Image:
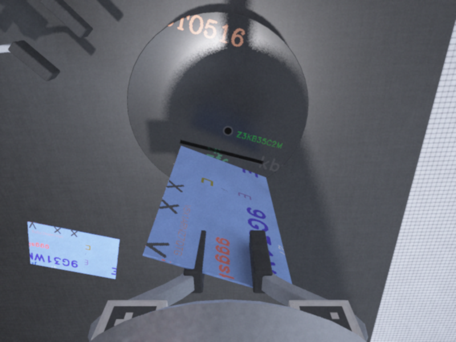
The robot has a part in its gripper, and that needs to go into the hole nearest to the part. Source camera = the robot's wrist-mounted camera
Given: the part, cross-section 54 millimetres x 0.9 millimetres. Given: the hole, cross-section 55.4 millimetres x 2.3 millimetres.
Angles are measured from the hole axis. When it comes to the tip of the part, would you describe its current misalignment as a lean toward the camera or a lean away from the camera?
Toward
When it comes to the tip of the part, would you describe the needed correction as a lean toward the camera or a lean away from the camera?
Away
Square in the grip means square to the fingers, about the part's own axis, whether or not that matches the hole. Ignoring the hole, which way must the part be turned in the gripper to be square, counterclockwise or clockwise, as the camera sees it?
It must be turned counterclockwise in the gripper.
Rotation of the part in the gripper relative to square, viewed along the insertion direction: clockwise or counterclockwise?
Clockwise
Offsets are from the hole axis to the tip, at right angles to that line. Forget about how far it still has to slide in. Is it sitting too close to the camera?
Yes
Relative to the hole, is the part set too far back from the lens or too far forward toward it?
Too far forward toward the lens, 1.8 mm.
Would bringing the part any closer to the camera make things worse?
Yes
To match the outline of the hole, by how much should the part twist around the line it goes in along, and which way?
Anticlockwise, 7.5°.
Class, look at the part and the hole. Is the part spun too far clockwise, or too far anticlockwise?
clockwise
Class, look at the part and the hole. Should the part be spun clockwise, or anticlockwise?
anticlockwise
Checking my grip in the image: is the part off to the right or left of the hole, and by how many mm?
Right, 2.0 mm
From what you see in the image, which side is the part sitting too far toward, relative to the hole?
The right
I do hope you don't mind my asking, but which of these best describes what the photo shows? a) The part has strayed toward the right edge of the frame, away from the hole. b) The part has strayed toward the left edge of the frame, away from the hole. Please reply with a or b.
a
